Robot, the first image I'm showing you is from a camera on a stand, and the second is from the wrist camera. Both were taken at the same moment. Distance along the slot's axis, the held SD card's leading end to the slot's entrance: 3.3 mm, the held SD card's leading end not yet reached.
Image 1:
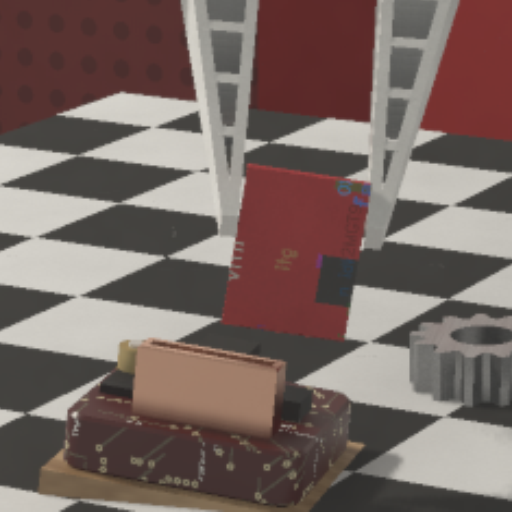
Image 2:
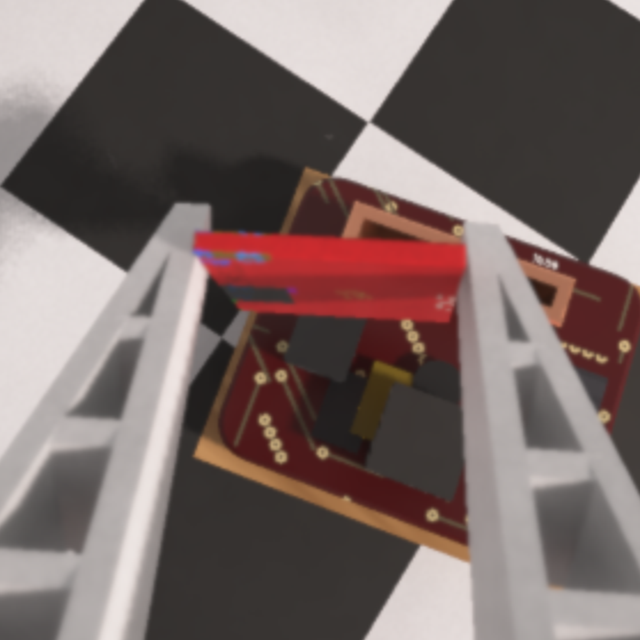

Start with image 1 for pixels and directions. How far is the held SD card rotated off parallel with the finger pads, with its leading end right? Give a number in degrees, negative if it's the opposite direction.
-4

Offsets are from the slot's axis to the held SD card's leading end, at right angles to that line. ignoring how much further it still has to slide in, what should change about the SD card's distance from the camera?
make it closer

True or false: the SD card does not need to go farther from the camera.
True

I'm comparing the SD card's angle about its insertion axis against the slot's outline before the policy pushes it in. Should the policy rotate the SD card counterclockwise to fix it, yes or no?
No.

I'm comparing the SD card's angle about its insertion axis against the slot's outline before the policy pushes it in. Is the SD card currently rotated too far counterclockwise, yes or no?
Yes.

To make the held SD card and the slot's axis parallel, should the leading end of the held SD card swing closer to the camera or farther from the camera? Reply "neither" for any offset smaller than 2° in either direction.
neither

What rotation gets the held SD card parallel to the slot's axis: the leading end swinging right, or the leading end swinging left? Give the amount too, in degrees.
4° right

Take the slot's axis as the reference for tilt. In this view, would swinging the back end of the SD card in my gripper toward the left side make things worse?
No

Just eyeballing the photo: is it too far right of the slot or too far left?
It's too far right.

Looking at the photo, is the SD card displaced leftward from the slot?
No
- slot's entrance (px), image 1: (212, 353)
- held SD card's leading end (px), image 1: (282, 331)
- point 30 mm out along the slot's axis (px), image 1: (226, 202)
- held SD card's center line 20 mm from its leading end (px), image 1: (299, 233)
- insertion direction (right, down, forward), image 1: [-0.11, 0.98, 0.17]
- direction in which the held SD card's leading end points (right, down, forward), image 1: [-0.18, 0.97, 0.19]
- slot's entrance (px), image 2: (456, 262)
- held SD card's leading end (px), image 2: (344, 307)
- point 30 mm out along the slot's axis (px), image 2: (495, 204)
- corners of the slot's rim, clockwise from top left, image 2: (364, 217), (558, 287), (551, 308), (356, 238)
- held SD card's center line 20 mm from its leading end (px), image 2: (335, 274)
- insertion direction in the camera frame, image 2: [0.01, 0.27, 0.96]
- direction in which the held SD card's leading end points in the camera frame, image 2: [0.08, 0.29, 0.95]
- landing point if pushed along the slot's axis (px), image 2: (343, 311)
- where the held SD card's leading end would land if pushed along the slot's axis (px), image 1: (281, 347)

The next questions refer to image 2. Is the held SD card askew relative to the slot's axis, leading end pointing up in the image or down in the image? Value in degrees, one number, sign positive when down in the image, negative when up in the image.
+1
